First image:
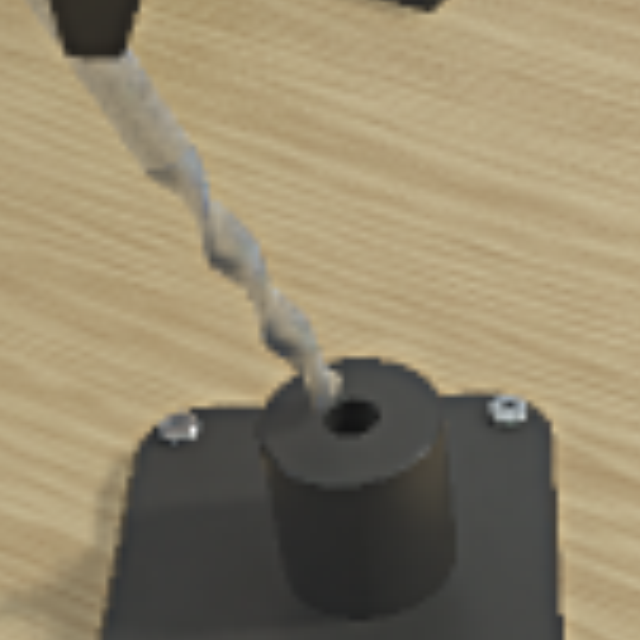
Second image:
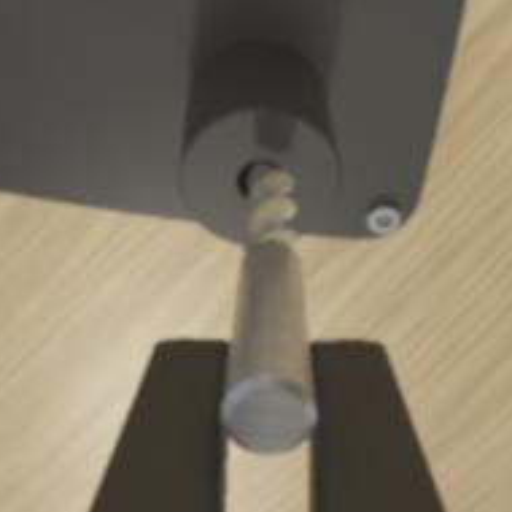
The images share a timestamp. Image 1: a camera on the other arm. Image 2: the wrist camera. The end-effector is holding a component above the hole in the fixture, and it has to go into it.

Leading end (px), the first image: (326,393)
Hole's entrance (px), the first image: (351,417)
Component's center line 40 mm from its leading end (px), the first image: (146,125)
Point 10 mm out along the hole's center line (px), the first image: (341,349)
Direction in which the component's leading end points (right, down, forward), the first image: [0.25, 0.65, 0.72]
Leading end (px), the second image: (271,178)
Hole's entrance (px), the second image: (260,181)
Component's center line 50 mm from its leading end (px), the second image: (269,323)
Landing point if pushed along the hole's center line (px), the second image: (270,166)
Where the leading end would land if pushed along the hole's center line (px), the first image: (329,412)

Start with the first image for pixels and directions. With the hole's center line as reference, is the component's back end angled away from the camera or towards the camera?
Towards

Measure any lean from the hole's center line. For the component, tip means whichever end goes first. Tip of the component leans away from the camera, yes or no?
Yes

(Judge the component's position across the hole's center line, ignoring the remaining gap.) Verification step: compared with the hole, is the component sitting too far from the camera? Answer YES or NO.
YES

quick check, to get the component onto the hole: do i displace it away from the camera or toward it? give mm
toward the camera, 1.2 mm

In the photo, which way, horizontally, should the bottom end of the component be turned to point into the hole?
Left
